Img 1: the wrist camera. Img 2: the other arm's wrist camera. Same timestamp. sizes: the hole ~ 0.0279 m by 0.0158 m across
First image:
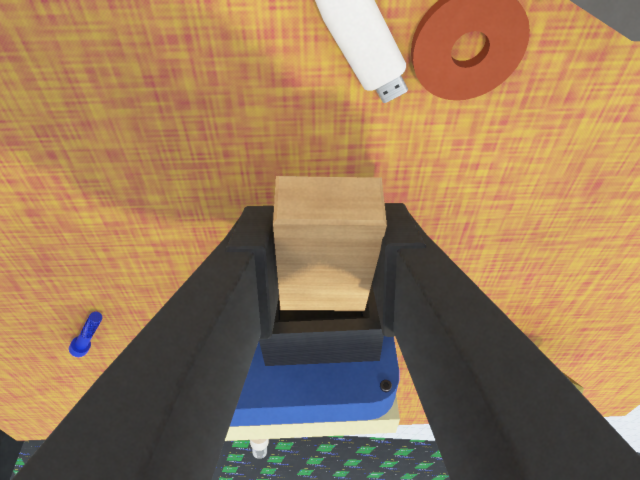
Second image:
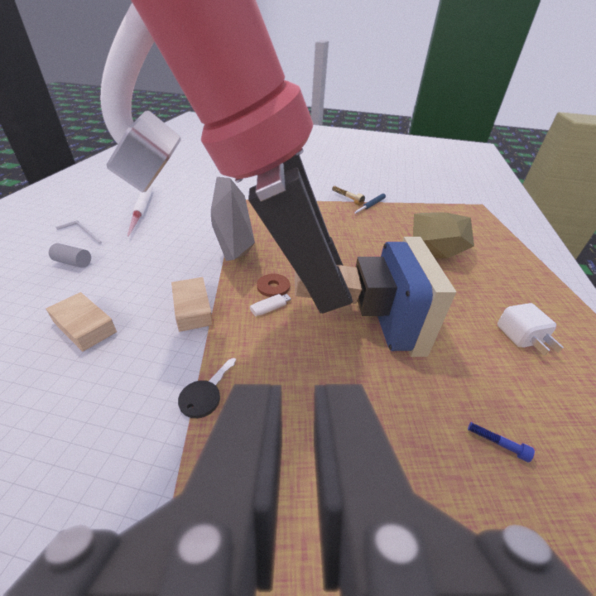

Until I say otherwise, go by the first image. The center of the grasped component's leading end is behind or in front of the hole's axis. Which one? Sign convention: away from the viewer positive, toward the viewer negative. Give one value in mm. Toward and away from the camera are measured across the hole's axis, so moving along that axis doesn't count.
0.5
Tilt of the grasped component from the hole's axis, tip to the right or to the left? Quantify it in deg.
Left, 3 deg
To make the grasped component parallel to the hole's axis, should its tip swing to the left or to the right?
Right
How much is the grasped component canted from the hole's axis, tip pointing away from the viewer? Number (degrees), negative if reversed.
8
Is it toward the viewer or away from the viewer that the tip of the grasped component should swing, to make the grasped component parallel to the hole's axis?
Toward
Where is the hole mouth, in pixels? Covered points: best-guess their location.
[319, 294]
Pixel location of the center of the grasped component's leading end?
[322, 290]
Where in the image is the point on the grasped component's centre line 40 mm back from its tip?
[327, 220]
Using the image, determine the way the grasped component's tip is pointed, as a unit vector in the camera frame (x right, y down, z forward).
[-0.03, 0.55, 0.83]
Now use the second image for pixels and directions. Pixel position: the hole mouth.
[359, 285]
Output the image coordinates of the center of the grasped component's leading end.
[357, 285]
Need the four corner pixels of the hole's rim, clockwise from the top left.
[357, 267], [365, 289], [361, 304], [354, 282]
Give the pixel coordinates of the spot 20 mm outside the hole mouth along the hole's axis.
[334, 285]
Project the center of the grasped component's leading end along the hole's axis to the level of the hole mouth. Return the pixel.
[359, 285]
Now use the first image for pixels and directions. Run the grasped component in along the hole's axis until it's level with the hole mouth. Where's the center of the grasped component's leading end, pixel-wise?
[322, 293]
